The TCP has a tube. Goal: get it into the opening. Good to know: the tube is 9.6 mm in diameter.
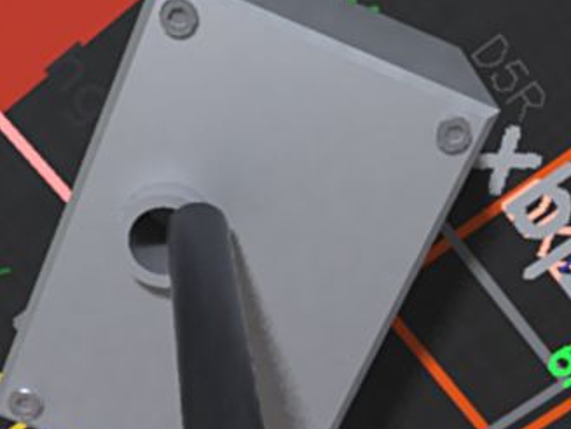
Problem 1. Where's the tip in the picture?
(197,229)
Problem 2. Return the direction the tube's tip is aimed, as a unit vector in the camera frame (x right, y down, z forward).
[-0.10, -0.51, 0.85]
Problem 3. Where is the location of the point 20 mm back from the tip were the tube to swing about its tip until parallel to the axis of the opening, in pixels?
(187,279)
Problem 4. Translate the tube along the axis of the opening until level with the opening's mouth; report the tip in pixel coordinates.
(198,225)
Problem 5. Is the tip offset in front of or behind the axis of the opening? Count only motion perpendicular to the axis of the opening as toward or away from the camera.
In front
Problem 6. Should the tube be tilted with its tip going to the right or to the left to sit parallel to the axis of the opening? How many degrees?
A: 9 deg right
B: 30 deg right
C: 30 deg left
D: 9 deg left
A
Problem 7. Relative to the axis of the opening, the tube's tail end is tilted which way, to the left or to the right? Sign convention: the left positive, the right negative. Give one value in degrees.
-9
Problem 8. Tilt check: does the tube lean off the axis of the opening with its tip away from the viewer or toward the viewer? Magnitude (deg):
7 deg toward
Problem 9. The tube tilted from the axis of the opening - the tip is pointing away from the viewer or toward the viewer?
Toward
